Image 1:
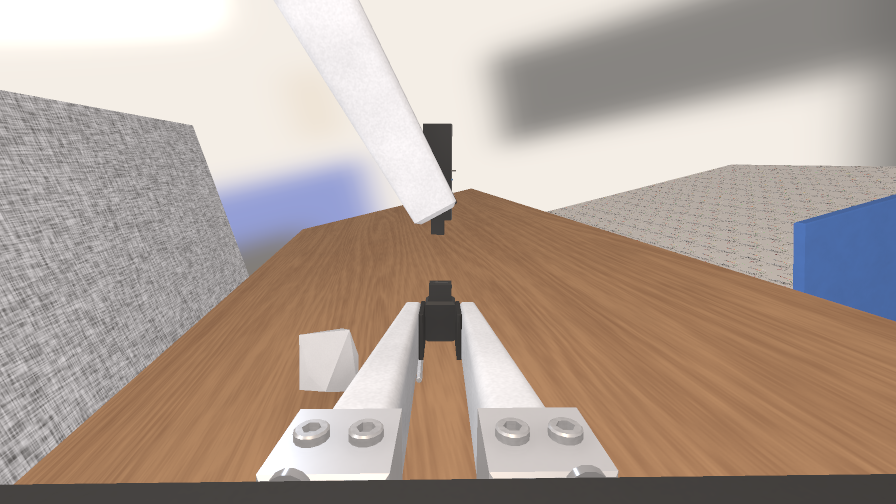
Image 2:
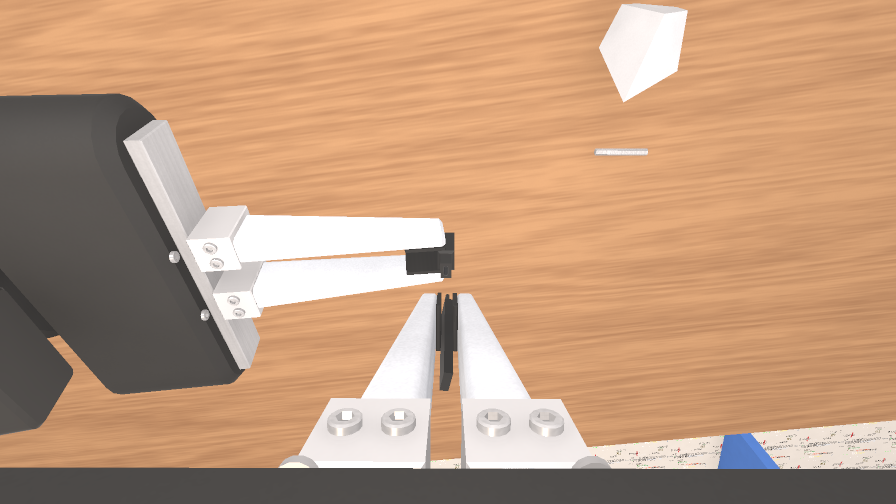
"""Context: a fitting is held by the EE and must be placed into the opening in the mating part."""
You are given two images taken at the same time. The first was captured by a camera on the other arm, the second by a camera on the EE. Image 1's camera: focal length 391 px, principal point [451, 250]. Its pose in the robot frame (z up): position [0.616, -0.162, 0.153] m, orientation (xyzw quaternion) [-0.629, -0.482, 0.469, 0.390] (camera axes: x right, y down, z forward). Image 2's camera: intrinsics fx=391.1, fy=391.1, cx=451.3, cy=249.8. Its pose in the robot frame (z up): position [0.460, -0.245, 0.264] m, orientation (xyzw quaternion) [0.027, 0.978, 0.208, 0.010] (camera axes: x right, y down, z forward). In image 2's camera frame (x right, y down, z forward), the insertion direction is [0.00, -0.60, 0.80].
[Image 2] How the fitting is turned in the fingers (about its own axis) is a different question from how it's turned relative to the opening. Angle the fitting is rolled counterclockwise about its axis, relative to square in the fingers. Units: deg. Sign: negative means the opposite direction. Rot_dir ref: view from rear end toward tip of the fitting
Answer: -9
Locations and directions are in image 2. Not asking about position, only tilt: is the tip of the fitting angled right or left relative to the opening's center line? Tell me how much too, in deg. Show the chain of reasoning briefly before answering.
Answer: Tip at [446, 298]
30 mm back along its center line: [446, 356]
If it were straight, that would be at [446, 356]
The difference has a component of 0.2 px right
At about 2.77 px/mm, that's 0.2 / 2.77 = 0.1 mm
Its rear end leans asin(0.1 / 30) = 0° that way
So: 0°
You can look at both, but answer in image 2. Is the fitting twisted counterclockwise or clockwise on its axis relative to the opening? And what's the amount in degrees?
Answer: 9° clockwise
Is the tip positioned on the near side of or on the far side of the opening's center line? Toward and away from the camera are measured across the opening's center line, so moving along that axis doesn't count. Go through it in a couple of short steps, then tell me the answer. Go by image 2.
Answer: Image 2: tip at [446, 298], opening at [445, 270]
Image 1: tip at [437, 234], opening at [440, 282]
Let g be the gap along the axis, d the offset away from image 2's camera, and s the offset to the right in image 2
s ≈ 0.7 mm
In image 2 it looks 11.6 mm out along the axis: 0.64 g + 0.76 d = 11.6
In image 1 it looks 18.6 mm out along the axis: 0.95 g + 0.32 s = 18.6
Solving: g = 19.3 mm, d = -1.0 mm
So: near side
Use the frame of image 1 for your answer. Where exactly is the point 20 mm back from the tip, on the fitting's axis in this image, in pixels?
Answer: [437, 181]
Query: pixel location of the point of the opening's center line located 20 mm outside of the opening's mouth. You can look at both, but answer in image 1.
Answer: [440, 233]
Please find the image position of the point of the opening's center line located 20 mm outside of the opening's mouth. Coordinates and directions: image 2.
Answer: [445, 301]
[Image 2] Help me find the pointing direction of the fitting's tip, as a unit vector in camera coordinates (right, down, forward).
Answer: [0.00, -0.60, 0.80]
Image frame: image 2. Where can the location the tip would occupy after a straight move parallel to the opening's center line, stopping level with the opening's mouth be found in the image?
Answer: [447, 268]
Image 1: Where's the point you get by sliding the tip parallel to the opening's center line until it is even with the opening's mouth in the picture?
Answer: [437, 282]
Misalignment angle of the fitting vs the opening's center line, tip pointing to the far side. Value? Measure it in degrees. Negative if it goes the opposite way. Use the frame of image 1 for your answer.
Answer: 0
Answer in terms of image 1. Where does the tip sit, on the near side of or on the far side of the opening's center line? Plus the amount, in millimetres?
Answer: 0.7 mm to the far side
